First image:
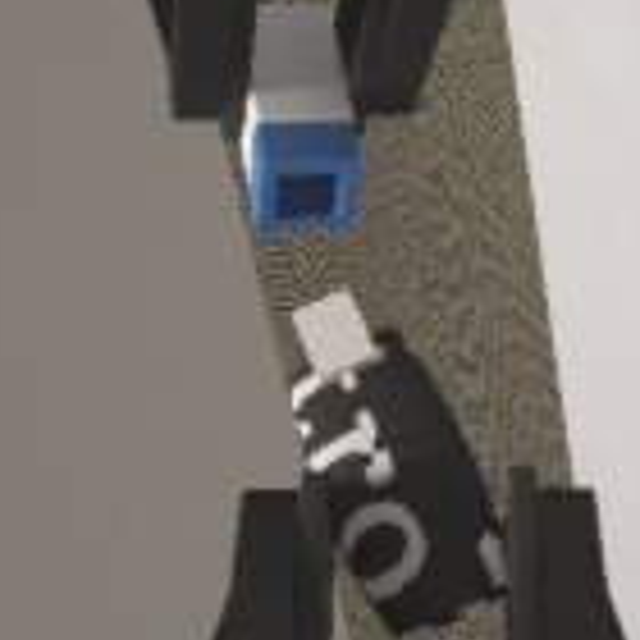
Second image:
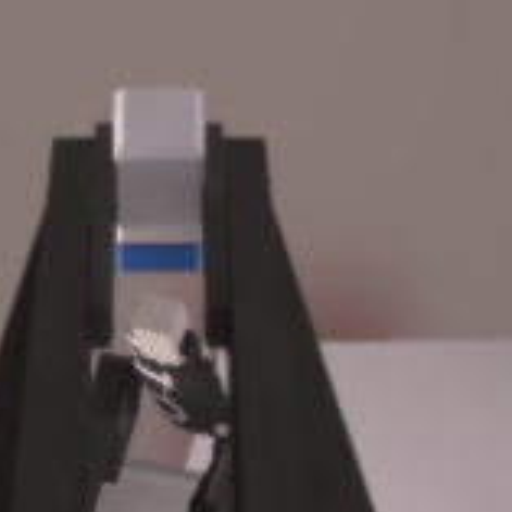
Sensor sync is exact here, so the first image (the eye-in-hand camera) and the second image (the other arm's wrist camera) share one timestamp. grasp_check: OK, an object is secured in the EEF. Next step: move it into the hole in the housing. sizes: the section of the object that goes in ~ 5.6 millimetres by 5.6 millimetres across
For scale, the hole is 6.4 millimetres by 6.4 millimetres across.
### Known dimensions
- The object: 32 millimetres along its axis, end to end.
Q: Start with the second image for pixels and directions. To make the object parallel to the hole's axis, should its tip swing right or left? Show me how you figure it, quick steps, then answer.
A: Tip at (156, 314)
30 mm back along its center line: (196, 415)
If it were straight, that would be at (156, 418)
The difference has a component of 39.1 px right
At about 6.4 px/mm, that's 39.1 / 6.4 = 6.1 mm
Its rear end leans asin(6.1 / 30) = 12° that way, so its tip points left
So: Right
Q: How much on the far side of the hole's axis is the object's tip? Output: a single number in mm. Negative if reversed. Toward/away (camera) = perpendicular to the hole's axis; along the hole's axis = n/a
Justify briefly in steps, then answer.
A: The second image: tip at (156, 314), hole at (159, 240)
The first image: tip at (326, 315), hole at (307, 198)
Let g be the gap along the axis, d the offset away from the second image's camera, and s the offset to the right in the second image
s ≈ -0.3 mm
In the second image it looks 10.0 mm out along the axis: 0.57 g - 0.82 d = 10.0
In the first image it looks 11.0 mm out along the axis: 0.75 g + 0.65 d + 0.13 s = 11.0
Solving: g = 15.8 mm, d = -1.2 mm
So: -1.2
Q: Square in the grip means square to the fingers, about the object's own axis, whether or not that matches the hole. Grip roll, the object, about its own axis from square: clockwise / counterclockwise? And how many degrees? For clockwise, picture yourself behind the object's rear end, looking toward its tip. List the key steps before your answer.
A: Across its tip, its midline runs from (138, 310) to (175, 319)
Square in the fingers, that would run from (137, 314) to (176, 315)
So it's rolled about 13° counterclockwise
So: Counterclockwise, 13 degrees
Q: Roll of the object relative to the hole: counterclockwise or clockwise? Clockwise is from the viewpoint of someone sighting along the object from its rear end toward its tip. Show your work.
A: Across its tip, its midline runs from (138, 310) to (175, 319)
Matched to the hole, that would run from (136, 316) to (176, 312)
So it's rolled about 21° counterclockwise
So: Counterclockwise
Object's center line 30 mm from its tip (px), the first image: (445, 590)
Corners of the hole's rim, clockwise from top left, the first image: (278, 177), (342, 175), (336, 218), (273, 220)
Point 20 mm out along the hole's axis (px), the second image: (159, 323)
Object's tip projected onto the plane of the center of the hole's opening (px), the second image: (156, 248)
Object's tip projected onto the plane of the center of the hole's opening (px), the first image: (305, 190)
